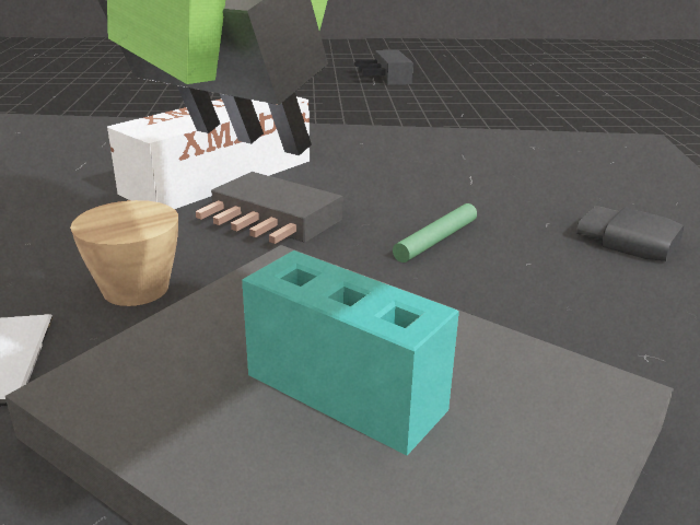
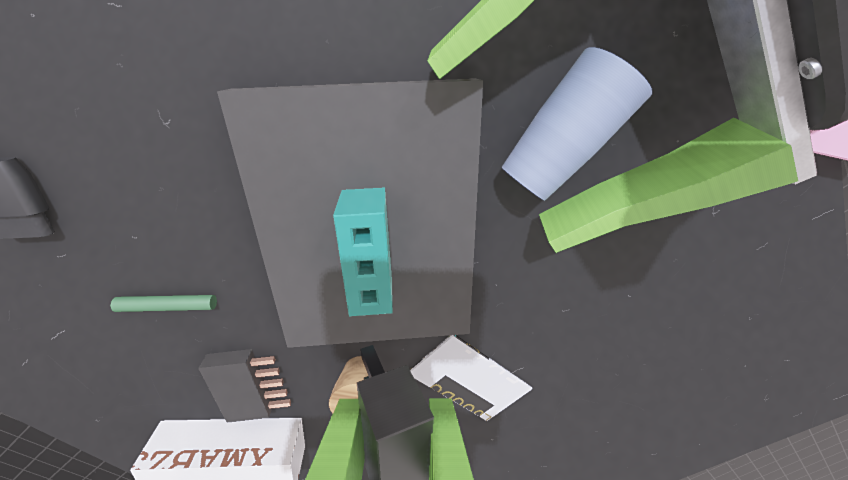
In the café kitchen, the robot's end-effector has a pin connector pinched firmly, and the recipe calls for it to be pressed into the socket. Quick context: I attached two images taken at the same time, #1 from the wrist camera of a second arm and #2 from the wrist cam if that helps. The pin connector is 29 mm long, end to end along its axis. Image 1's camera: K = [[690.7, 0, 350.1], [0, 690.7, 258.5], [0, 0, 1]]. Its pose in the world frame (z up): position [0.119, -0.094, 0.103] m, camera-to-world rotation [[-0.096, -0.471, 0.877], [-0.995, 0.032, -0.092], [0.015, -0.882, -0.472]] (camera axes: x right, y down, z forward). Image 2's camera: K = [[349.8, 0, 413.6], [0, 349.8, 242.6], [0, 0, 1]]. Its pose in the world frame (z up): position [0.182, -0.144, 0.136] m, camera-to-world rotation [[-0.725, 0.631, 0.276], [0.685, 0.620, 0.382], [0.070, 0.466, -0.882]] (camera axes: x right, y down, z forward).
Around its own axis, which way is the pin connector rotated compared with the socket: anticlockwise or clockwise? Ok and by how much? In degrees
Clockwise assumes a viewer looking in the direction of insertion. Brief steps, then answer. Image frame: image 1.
Across its leading end, its midline runs from (244, 142) to (257, 132)
Matched to the socket, that would run from (245, 142) to (257, 132)
So it's rolled about 2° clockwise
Answer: Clockwise, 2°
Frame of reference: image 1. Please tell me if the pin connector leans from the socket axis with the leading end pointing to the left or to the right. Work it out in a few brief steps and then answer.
Leading end at (251, 137)
10 mm back along its center line: (233, 90)
If it were straight, that would be at (248, 84)
The difference has a component of 14.2 px to the left
At about 5.56 px/mm, that's 14.2 / 5.56 = 2.6 mm
Its back end leans asin(2.6 / 10) = 15° that way, so its leading end points to the right
Answer: Right
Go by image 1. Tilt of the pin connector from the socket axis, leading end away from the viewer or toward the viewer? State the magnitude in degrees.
Away, 13°
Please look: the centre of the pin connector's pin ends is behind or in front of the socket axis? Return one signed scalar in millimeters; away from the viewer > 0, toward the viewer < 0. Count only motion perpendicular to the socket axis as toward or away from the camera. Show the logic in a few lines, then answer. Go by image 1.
Image 1: leading end at (251, 137), socket at (346, 293)
Image 2: leading end at (369, 379), socket at (365, 268)
Let g be the gap along the axis, d the offset away from image 1's camera, and s the offset to the right in image 1
s ≈ -17.5 mm
In image 1 it looks 29.2 mm out along the axis: 0.86 g + 0.51 d + 0.04 s = 29.2
In image 2 it looks 4.4 mm across the axis (right is positive): -0.63 d - 0.77 s = 4.4
Solving: g = 26.2 mm, d = 14.4 mm
Answer: 14.4
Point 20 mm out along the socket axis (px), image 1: (348, 196)
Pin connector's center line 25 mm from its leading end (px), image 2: (400, 459)
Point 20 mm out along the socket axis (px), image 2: (361, 306)
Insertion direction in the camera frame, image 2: [-0.07, -0.47, 0.88]
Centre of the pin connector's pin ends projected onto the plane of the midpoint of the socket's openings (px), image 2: (372, 321)
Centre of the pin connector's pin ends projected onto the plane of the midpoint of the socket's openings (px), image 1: (257, 259)
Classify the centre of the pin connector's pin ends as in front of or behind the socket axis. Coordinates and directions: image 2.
Behind
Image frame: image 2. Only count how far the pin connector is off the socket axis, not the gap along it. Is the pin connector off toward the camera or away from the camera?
away from the camera
